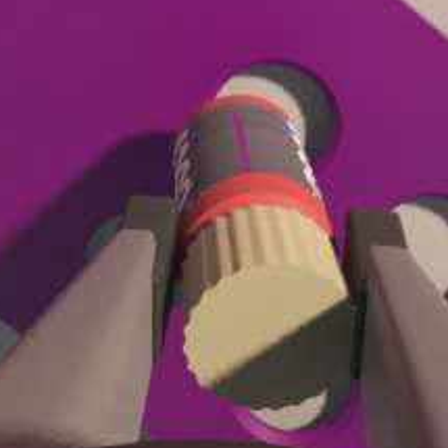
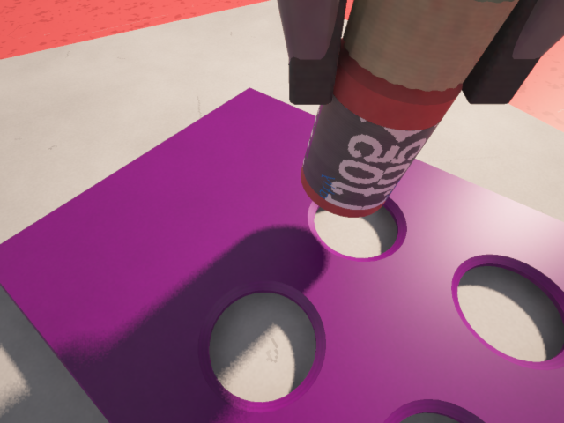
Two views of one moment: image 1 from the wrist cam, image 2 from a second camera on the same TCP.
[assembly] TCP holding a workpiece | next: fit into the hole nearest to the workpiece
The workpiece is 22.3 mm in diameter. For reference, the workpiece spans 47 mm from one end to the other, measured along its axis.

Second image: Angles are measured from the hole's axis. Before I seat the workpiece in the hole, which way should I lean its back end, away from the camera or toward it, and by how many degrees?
Away from the camera, by 2 degrees.
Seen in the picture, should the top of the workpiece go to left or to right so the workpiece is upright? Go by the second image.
left
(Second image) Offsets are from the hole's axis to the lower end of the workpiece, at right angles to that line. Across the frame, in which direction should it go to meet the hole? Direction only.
right
